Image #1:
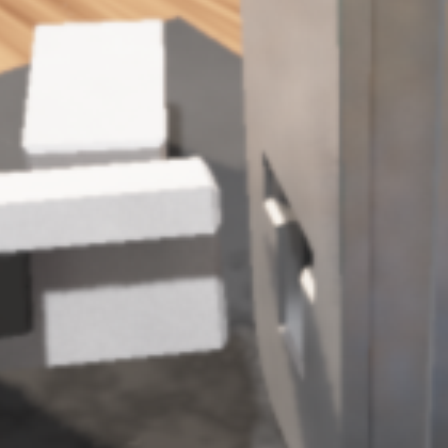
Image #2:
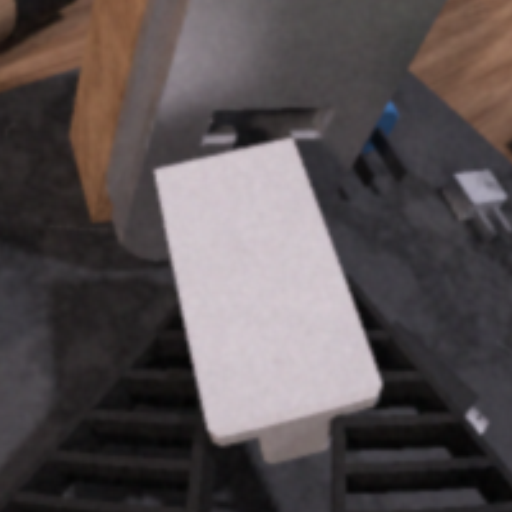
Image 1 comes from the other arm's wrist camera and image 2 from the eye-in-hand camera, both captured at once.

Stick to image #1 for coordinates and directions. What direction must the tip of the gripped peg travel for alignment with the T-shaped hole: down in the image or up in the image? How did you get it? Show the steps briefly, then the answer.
Tip at (219, 255), T-shaped hole at (289, 278)
Gap along the axis ≈ 8.5 mm
Pushed straight in, it lands at (273, 246)
Its miss has a component of 34.7 px up in the image
Scale that way ≈ 6.53 px/mm
Offset = 34.7 / 6.53 = 5.3 mm
So: Down
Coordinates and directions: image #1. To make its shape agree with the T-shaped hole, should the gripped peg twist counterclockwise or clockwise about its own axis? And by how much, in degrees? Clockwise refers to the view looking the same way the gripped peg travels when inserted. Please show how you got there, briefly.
Across its tip, its midline runs from (212, 178) to (225, 329)
Matched to the T-shaped hole, that would run from (215, 188) to (223, 317)
So it's rolled about 22° counterclockwise
So: 22° clockwise
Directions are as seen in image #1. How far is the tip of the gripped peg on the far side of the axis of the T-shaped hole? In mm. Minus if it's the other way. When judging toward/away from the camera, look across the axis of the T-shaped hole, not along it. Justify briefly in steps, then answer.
Image #1: tip at (219, 255), T-shaped hole at (289, 278)
Image #2: tip at (229, 191), T-shaped hole at (257, 156)
Let g be the gap along the axis, d the offset away from image #1's camera, and s the offset downward in image #1
s ≈ -5.3 mm
In image #1 it looks 9.9 mm out along the axis: 0.98 g + 0.2 d = 9.9
In image #2 it looks -8.1 mm across the axis (right is positive): -1.0 d + 0.01 s = -8.1
Solving: g = 8.5 mm, d = 8.0 mm
So: 8.0
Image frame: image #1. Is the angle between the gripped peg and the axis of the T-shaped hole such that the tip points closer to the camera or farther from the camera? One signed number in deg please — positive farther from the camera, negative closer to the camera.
-6
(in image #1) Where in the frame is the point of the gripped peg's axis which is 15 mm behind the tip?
(120, 264)
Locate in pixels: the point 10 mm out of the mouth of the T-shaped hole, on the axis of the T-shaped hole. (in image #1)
(223, 289)
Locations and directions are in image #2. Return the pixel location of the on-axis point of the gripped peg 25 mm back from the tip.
(258, 297)
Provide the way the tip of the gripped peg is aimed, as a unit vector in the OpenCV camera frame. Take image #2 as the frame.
[-0.22, -0.75, 0.62]
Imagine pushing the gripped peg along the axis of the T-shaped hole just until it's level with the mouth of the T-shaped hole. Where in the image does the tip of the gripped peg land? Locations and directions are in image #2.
(215, 160)
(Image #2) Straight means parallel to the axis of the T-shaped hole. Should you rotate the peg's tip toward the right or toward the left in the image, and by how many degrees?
Toward the left, 6°
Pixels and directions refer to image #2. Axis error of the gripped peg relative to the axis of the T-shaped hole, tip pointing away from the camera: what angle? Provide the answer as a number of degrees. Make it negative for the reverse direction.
4
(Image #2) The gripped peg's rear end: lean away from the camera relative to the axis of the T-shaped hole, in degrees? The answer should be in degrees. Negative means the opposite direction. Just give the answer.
-4
